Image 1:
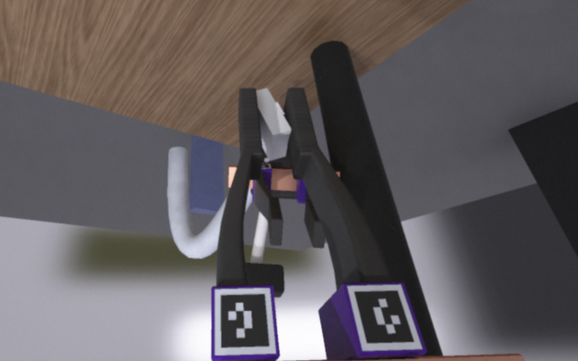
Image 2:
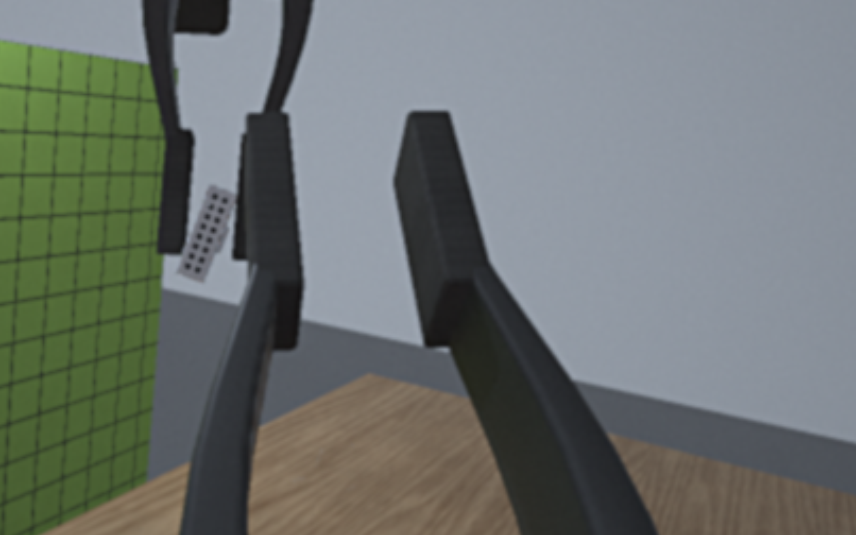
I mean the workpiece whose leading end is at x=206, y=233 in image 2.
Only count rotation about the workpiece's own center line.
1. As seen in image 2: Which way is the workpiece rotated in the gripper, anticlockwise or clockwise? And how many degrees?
clockwise, 17°
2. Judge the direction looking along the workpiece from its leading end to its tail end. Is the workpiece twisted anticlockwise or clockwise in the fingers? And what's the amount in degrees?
clockwise, 17°
